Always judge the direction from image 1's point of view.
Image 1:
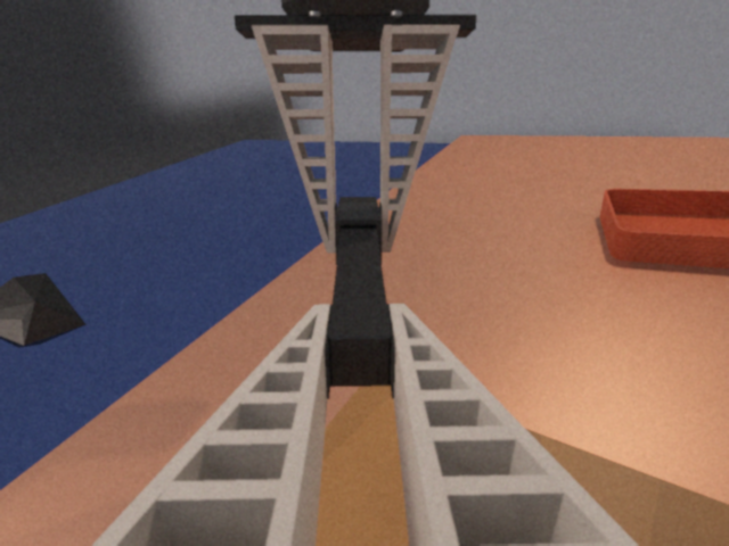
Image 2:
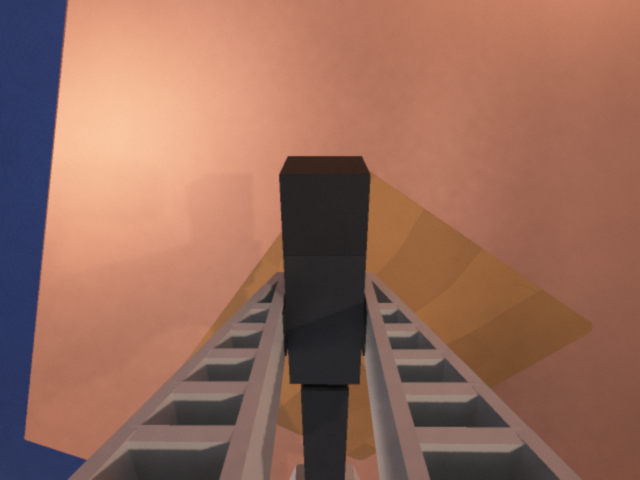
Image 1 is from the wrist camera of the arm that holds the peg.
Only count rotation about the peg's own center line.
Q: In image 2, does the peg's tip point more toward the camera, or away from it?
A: toward
